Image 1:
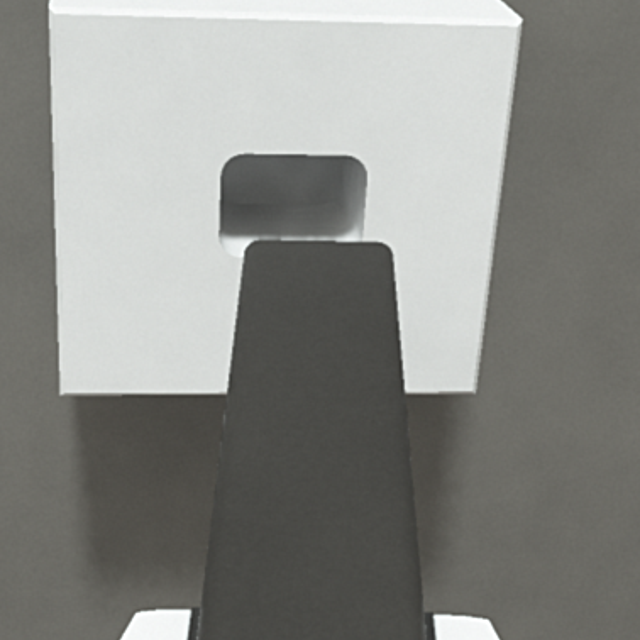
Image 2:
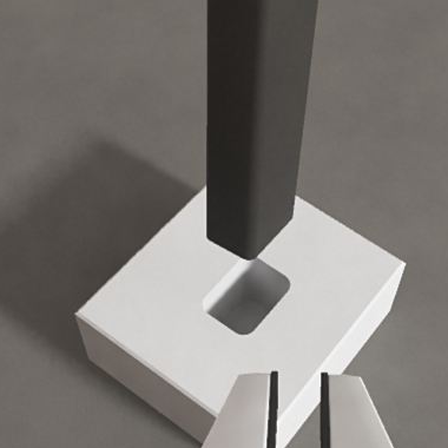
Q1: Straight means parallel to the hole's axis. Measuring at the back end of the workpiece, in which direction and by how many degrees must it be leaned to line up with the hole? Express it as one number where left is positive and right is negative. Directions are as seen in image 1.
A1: -8°
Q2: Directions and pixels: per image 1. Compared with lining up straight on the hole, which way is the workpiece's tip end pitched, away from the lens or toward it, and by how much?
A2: Toward the lens, 2°
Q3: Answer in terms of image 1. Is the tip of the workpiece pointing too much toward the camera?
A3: Yes
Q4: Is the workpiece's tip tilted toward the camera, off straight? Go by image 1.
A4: Yes.
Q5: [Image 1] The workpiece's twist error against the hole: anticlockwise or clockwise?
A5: The twist error is anticlockwise.
